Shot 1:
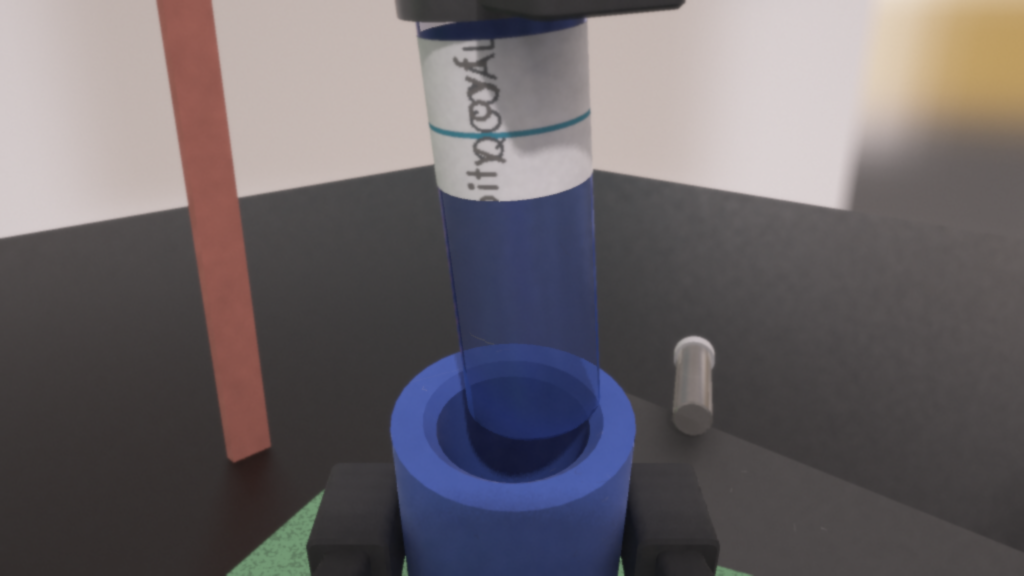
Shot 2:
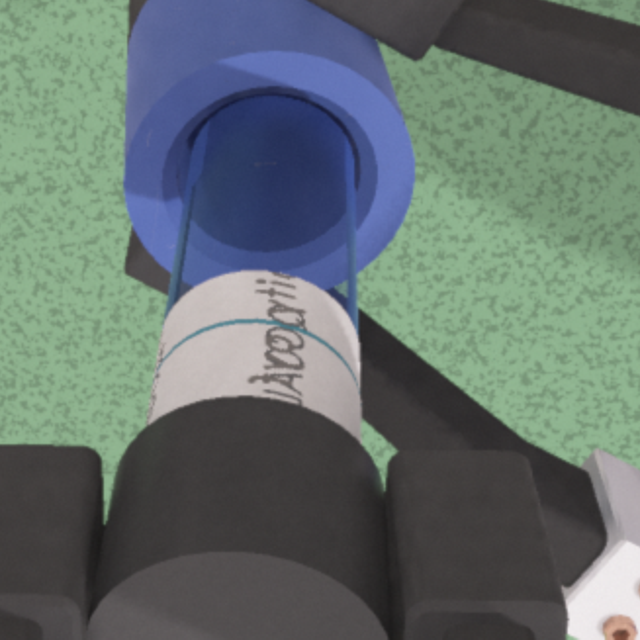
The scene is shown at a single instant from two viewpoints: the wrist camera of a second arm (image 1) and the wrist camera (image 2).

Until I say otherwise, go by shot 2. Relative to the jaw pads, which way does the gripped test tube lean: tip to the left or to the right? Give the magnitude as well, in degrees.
3 degrees right
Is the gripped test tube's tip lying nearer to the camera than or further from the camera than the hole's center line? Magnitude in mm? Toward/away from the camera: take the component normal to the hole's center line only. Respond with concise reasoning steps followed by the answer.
Shot 2: tip at (272, 162), hole at (270, 182)
Shot 1: tip at (534, 402), hole at (513, 415)
Let g be the gap along the axis, d the offset away from shot 2's camera, and s the offset to the right in shot 2
s ≈ 0.6 mm
In shot 2 it looks -2.1 mm out along the axis: 0.52 g + 0.85 d = -2.1
In shot 1 it looks 1.8 mm out along the axis: 0.74 g - 0.42 d - 0.52 s = 1.8
Solving: g = 1.1 mm, d = -3.1 mm
Answer: 3.1 mm nearer
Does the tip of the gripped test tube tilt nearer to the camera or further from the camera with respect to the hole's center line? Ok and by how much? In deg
1 degree nearer
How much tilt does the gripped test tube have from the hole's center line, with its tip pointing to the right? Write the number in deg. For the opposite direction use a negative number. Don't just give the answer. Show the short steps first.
Tip at (272, 162)
50 mm back along its center line: (247, 513)
If it were straight, that would be at (325, 499)
The difference has a component of 79.5 px to the left
At about 13.33 px/mm, that's 79.5 / 13.33 = 6.0 mm
Its back end leans asin(6.0 / 50) = 7° that way, so its tip points to the right
Answer: +7
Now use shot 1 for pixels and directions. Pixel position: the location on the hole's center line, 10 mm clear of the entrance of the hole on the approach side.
(513, 354)
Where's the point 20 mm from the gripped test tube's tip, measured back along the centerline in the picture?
(522, 264)
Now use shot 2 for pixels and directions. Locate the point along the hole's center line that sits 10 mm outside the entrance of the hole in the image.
(277, 233)
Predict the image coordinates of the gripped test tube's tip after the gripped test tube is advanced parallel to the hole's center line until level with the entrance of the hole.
(271, 157)
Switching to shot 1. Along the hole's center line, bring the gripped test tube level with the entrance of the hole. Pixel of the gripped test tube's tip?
(534, 408)
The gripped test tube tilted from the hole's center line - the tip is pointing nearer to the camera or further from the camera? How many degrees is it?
5 degrees nearer
